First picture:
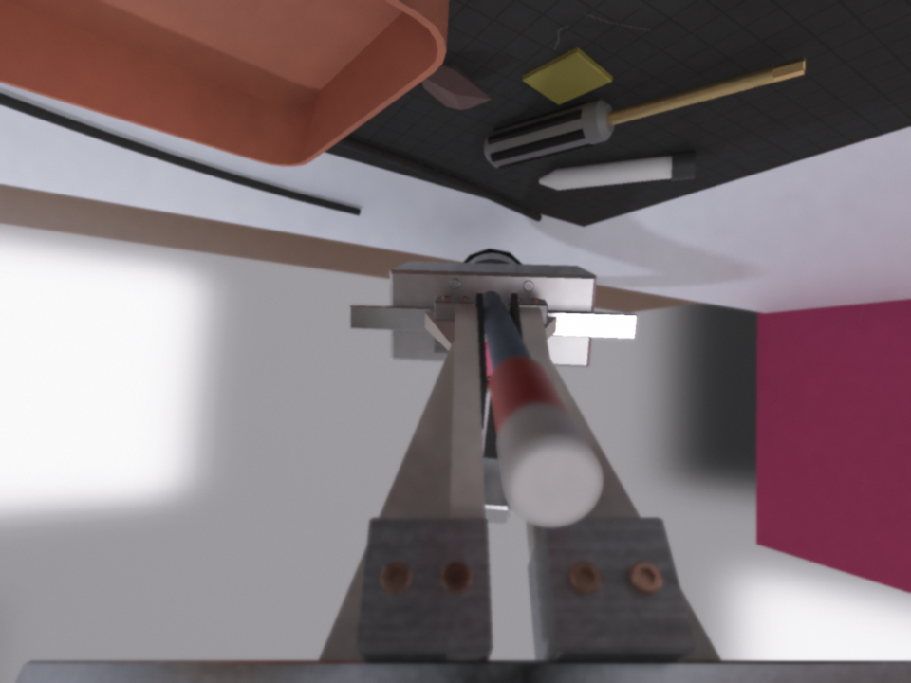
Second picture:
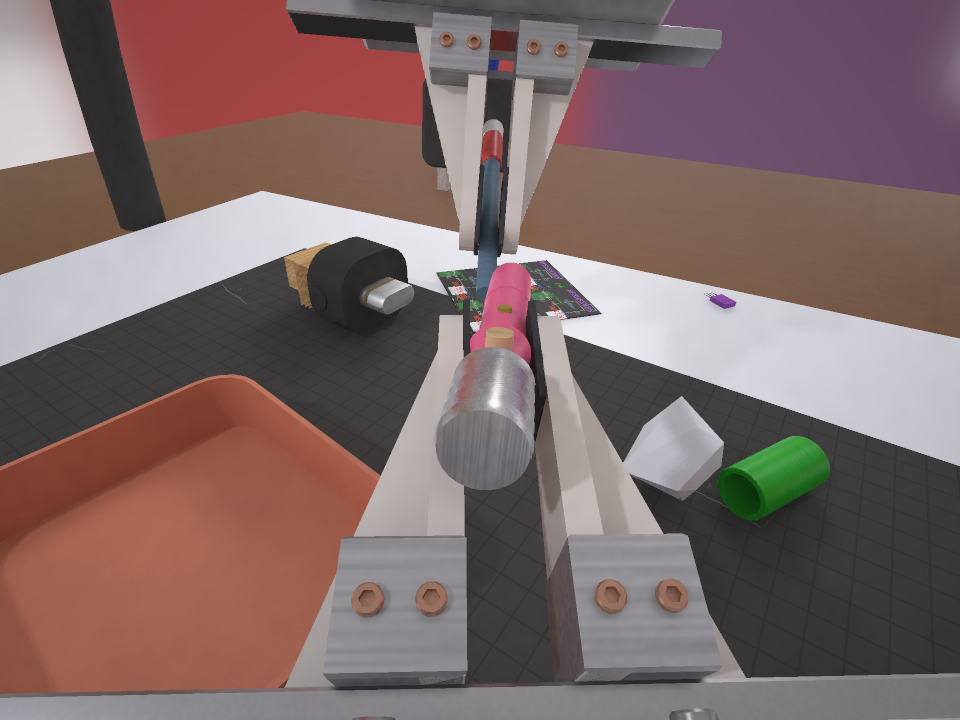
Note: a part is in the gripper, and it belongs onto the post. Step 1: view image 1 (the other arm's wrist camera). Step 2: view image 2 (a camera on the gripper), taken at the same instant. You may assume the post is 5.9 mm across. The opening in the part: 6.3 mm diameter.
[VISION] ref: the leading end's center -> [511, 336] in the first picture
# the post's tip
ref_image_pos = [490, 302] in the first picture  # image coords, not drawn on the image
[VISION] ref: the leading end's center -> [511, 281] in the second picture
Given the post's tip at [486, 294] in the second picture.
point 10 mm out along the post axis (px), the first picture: [488, 296]
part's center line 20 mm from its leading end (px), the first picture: [499, 352]
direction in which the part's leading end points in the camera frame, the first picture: [0.08, -0.23, -0.97]
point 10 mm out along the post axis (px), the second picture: [484, 319]
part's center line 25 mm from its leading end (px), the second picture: [505, 312]
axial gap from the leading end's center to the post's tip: 4.9 mm
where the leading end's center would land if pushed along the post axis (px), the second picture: [511, 269]
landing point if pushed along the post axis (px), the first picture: [513, 341]

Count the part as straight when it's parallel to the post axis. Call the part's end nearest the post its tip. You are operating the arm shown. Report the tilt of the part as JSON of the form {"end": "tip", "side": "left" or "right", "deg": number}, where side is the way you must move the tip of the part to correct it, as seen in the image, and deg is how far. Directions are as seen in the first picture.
{"end": "tip", "side": "left", "deg": 5.3}

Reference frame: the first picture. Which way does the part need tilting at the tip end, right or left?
Left

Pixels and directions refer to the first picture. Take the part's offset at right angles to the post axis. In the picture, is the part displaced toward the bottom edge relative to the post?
Yes

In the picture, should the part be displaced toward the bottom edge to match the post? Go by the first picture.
No

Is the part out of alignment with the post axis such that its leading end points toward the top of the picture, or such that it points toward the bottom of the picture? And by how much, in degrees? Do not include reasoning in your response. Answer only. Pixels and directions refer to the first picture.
up, 26.6 degrees
